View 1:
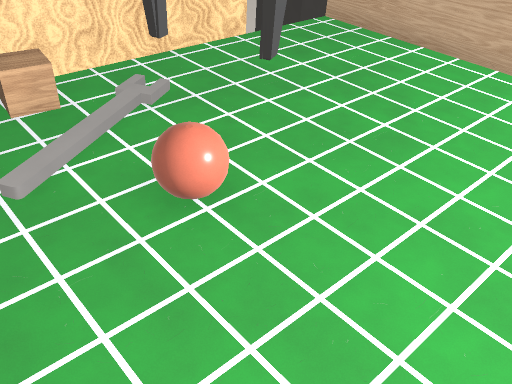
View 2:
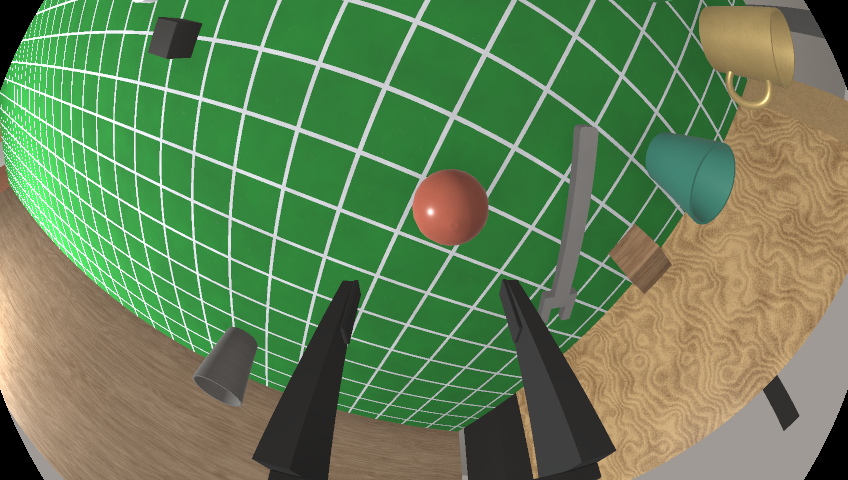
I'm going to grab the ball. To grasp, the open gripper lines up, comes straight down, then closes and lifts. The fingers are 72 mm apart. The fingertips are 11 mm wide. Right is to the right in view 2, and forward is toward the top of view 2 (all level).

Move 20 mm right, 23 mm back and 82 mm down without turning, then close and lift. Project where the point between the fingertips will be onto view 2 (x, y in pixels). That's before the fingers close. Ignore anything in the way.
(452, 241)

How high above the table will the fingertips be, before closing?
39 mm

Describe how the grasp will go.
It slips out as the fingers close.

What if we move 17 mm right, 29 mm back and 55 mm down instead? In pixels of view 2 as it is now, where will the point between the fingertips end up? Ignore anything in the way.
(451, 267)

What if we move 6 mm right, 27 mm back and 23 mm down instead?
(438, 295)

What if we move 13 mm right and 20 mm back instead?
(454, 314)

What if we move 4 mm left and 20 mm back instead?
(422, 314)
